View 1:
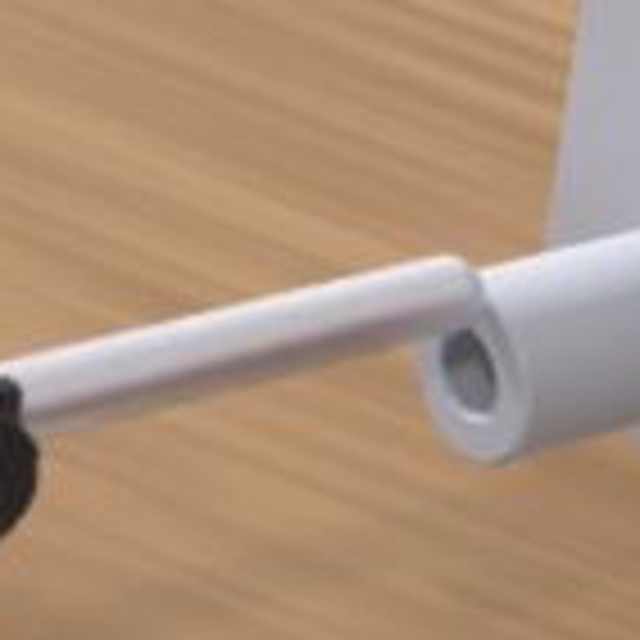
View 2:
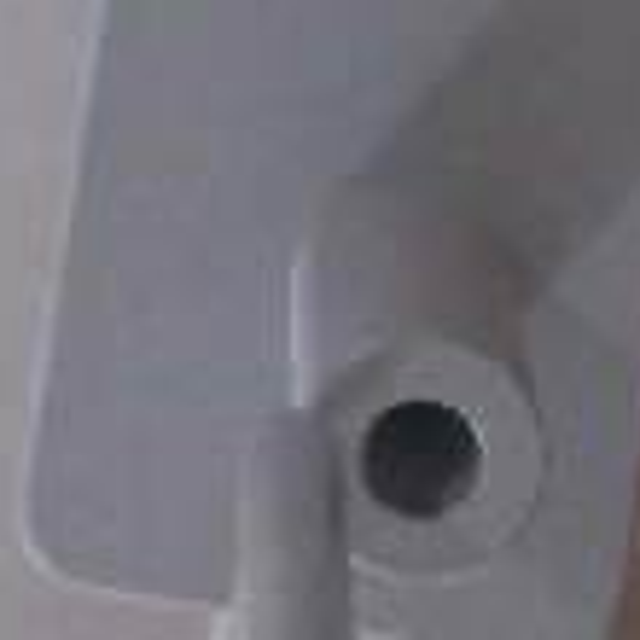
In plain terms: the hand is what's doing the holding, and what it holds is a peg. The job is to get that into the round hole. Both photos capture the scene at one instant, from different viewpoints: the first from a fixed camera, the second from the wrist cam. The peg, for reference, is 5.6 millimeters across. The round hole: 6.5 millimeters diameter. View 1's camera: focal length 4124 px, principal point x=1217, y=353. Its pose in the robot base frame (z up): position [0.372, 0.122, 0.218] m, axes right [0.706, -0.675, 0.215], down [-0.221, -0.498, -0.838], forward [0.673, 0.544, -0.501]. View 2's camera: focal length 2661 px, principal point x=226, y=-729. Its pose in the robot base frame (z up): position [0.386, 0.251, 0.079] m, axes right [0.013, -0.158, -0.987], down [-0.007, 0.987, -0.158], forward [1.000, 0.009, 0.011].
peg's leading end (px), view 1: x=477, y=287
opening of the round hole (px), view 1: x=467, y=373
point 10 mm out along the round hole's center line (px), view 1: x=347, y=406
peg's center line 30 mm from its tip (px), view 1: x=93, y=384
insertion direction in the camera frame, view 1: [0.71, -0.22, 0.67]
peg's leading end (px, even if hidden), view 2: x=290, y=441
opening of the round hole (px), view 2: x=422, y=459
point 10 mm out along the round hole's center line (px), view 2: x=434, y=550
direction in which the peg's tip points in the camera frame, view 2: [0.01, -0.01, 1.00]
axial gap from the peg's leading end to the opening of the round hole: 0 mm
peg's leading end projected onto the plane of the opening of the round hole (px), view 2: x=290, y=440
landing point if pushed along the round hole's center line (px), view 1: x=479, y=286
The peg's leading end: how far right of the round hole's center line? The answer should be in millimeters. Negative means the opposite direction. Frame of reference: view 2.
-7
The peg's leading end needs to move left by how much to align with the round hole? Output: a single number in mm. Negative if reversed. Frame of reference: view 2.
-7
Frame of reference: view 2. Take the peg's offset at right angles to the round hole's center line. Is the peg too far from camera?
No
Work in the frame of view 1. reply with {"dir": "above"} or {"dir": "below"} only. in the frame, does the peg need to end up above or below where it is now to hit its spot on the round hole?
{"dir": "below"}
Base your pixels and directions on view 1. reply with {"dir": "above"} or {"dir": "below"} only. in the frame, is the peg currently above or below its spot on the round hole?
{"dir": "above"}
